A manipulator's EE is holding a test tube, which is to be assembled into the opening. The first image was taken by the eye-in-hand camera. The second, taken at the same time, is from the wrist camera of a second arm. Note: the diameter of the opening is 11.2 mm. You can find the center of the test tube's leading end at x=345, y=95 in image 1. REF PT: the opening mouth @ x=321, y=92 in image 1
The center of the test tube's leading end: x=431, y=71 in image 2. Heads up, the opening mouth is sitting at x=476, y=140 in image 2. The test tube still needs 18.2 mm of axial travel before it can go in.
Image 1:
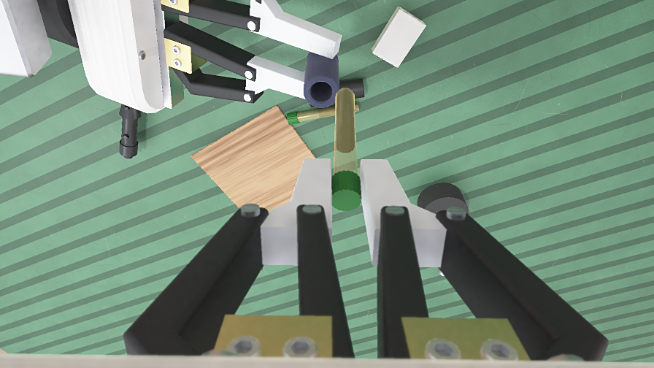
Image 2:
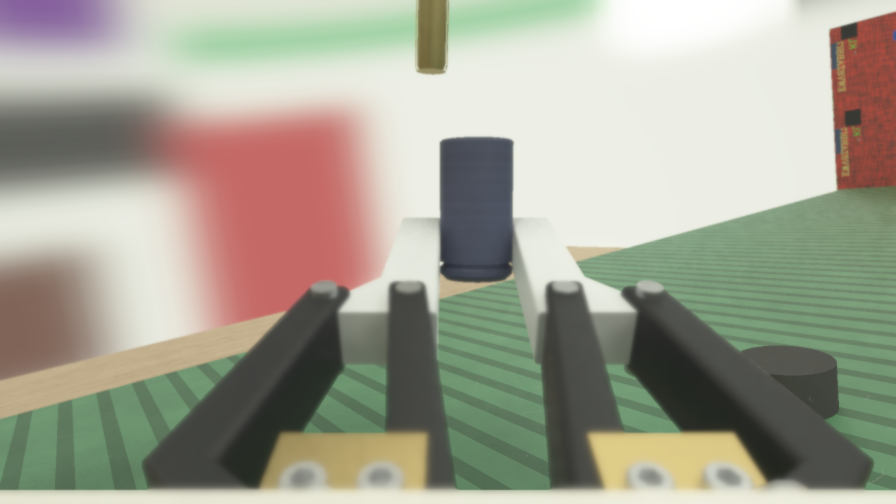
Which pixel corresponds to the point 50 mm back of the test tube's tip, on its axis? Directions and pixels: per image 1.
x=345, y=171
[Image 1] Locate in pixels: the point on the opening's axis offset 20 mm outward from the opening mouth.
x=320, y=115
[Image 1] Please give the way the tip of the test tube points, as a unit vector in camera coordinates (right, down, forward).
[0.03, -0.70, 0.71]
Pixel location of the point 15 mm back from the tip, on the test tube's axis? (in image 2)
x=432, y=10
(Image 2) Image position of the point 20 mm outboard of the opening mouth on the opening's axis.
x=477, y=55
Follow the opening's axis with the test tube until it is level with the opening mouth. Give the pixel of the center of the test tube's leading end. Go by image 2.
x=431, y=144
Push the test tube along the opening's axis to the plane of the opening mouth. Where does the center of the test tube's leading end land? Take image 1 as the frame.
x=344, y=75
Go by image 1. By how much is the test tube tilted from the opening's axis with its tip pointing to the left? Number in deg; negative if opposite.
-1
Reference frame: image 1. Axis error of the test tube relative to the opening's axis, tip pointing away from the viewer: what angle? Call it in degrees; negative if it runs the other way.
-1
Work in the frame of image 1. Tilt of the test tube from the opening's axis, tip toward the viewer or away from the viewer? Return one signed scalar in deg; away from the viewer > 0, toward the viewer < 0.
-1
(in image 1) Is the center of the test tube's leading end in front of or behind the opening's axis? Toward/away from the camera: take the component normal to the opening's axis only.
In front
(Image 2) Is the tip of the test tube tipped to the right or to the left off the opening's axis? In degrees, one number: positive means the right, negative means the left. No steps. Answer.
-1
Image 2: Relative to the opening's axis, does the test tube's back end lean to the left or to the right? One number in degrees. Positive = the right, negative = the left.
1
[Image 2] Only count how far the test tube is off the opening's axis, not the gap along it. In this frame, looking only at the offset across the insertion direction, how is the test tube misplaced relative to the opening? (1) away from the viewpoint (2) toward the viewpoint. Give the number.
1
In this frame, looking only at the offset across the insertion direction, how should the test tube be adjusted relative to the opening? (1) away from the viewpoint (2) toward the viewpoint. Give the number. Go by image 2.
2
